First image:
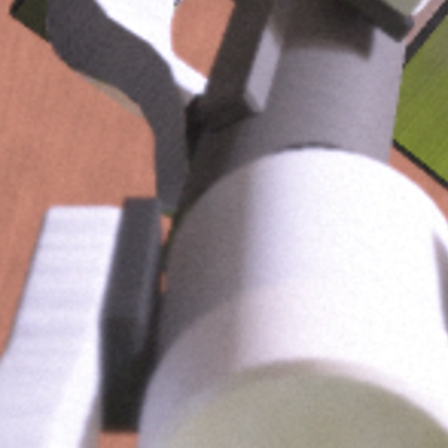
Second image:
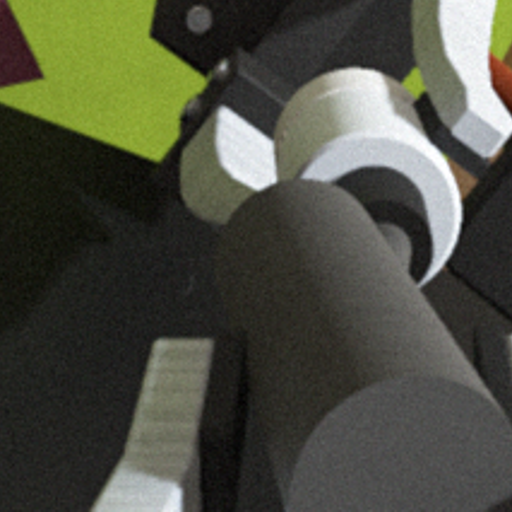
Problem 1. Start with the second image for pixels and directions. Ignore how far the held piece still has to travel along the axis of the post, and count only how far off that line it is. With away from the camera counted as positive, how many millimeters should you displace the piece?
4.1 mm

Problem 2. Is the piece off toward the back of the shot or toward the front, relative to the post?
Toward the front

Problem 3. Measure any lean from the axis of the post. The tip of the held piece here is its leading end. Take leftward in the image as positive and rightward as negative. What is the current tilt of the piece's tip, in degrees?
6°

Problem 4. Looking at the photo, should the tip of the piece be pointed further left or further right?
It should be pointed further right.

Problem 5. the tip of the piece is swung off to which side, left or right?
left

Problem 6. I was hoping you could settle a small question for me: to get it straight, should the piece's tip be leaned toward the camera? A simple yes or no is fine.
Yes

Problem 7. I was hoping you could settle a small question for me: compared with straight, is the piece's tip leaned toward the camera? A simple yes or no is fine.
No

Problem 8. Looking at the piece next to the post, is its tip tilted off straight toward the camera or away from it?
Its tip is tilted off away from the camera.

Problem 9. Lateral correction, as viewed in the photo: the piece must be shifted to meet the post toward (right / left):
Right

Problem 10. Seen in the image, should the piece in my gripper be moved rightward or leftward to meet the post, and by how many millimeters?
Rightward, 8.2 mm

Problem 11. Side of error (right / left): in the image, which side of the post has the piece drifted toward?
Left
